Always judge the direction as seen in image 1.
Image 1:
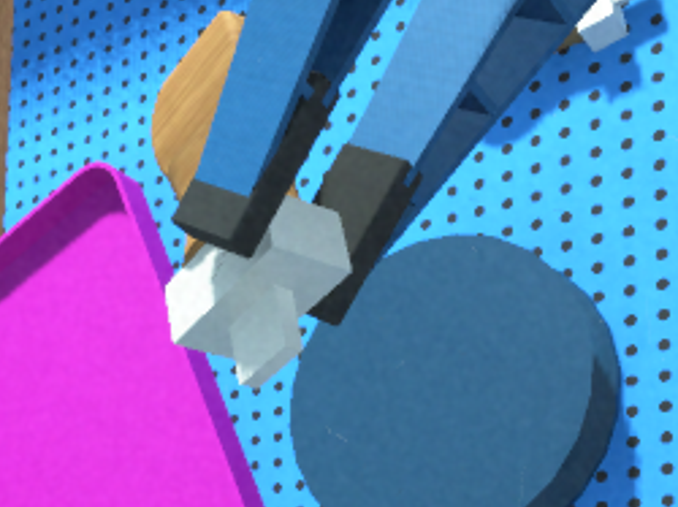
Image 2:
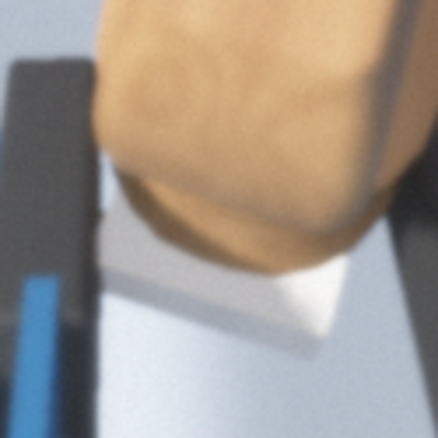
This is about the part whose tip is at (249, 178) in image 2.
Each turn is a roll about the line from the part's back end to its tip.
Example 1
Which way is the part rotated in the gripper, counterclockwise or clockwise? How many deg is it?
Counterclockwise, 19°
